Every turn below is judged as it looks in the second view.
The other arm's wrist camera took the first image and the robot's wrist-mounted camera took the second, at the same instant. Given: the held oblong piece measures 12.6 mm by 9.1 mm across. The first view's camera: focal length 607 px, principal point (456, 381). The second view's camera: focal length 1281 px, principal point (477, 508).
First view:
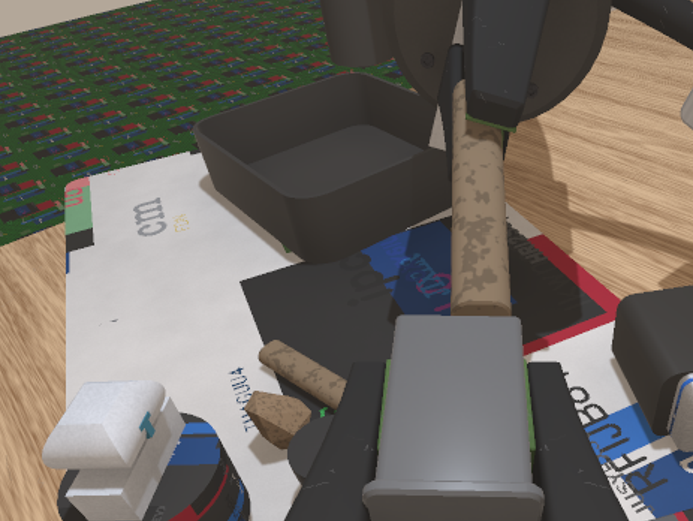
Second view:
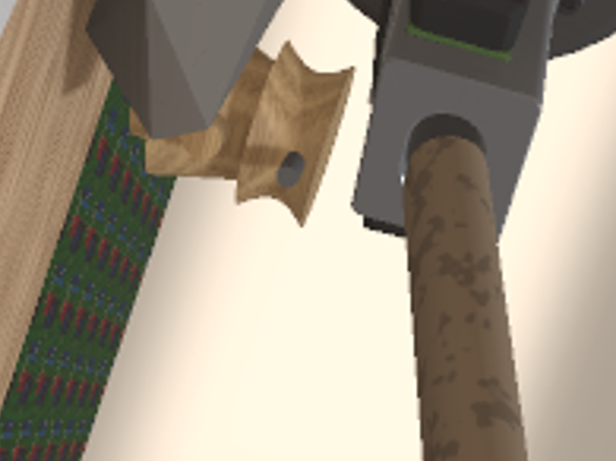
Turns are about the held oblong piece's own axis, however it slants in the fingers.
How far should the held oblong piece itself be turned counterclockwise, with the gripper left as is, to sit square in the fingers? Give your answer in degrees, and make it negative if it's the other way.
12
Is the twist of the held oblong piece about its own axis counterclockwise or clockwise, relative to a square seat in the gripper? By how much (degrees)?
clockwise, 12°
